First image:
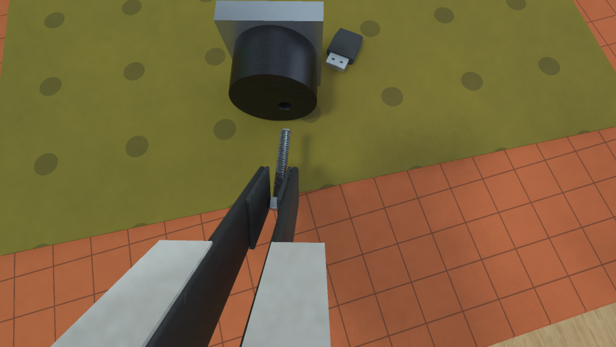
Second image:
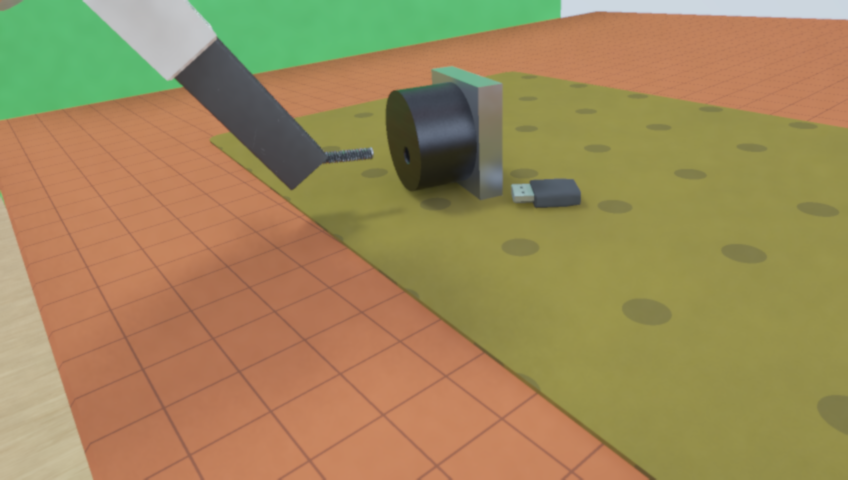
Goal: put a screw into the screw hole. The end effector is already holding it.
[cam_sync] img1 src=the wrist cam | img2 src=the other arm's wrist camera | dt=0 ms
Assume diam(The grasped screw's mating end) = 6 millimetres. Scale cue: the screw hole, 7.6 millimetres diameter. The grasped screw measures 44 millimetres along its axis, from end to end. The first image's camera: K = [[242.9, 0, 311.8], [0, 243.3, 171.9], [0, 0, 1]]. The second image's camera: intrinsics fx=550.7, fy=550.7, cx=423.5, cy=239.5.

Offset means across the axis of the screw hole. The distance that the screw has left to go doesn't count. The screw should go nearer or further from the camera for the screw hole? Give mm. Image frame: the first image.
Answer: Further, 5 mm.
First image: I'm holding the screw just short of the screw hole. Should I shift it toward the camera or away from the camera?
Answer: I should shift it away from the camera.
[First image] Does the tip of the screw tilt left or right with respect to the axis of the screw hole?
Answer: Right
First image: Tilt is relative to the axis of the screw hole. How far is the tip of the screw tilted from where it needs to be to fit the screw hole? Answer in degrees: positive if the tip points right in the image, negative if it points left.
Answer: +3.7°
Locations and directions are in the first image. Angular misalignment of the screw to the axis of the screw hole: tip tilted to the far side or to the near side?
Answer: Far side
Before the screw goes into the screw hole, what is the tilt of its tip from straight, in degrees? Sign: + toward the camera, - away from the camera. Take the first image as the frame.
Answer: -3.4°
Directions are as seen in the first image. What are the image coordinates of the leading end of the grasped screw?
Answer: [285, 130]
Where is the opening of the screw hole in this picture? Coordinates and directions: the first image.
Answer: [284, 106]
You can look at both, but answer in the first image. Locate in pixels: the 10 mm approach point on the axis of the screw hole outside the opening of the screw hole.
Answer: [284, 121]
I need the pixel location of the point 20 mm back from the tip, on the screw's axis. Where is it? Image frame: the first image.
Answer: [281, 164]
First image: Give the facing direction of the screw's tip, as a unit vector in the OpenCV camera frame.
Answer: [0.07, -0.95, 0.31]
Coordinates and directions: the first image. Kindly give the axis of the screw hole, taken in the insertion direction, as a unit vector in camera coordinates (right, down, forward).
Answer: [0.02, -0.97, 0.24]
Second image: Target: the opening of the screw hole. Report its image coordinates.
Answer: [406, 155]
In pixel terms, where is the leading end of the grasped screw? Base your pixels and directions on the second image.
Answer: [372, 153]
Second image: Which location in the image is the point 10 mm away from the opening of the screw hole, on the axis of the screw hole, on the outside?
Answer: [387, 158]
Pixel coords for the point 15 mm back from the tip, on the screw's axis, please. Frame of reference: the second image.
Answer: [340, 156]
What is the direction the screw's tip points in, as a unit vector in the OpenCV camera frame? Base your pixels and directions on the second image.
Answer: [0.95, -0.14, 0.29]
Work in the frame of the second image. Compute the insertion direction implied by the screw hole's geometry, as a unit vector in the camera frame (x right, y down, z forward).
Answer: [0.93, -0.22, 0.30]
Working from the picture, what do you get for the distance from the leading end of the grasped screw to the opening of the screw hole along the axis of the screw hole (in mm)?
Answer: 18
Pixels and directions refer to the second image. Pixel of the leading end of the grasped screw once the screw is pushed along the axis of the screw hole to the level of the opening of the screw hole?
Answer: [407, 146]
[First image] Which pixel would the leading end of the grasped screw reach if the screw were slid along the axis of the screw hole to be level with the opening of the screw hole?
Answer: [287, 102]
